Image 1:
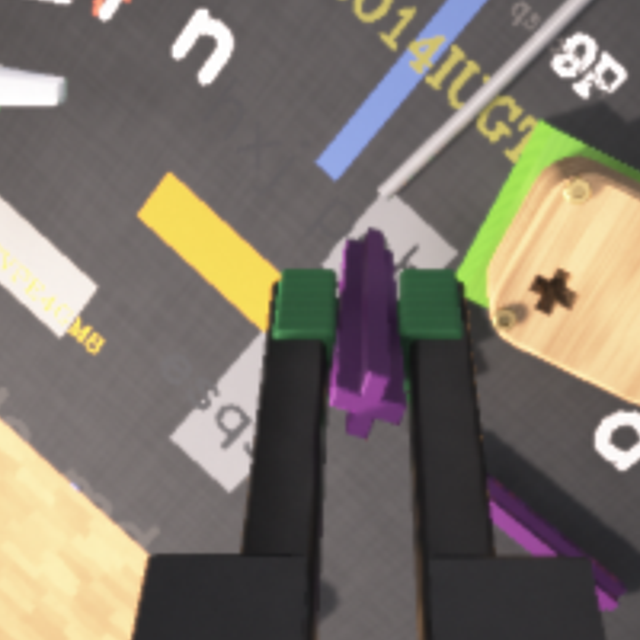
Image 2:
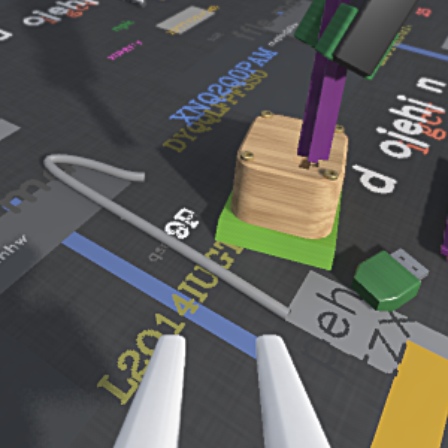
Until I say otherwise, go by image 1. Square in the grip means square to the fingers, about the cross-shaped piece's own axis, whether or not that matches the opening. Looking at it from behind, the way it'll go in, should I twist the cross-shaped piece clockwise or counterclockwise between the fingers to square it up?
counterclockwise
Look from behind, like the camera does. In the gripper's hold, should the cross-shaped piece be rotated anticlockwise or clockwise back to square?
It should be rotated anticlockwise by 18 degrees.
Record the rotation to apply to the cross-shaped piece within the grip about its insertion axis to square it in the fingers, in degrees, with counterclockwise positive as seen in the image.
+18°
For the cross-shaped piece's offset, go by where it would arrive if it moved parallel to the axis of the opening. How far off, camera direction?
18 mm too close to the camera.
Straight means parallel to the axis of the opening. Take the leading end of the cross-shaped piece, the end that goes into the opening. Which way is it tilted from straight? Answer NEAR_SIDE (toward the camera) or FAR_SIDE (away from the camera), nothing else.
NEAR_SIDE
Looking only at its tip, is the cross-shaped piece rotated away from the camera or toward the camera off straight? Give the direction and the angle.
Toward the camera, 3°
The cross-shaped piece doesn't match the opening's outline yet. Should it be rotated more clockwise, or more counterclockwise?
It should be rotated more clockwise.
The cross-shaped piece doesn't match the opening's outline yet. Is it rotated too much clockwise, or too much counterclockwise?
It's rotated too much counterclockwise.
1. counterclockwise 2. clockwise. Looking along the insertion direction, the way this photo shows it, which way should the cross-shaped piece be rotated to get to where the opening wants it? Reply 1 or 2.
2
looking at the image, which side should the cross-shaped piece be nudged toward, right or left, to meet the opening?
right
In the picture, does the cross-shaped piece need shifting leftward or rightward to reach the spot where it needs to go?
It needs shifting rightward.
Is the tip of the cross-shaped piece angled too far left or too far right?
Too far left
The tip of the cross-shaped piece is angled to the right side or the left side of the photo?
It is angled to the left side.
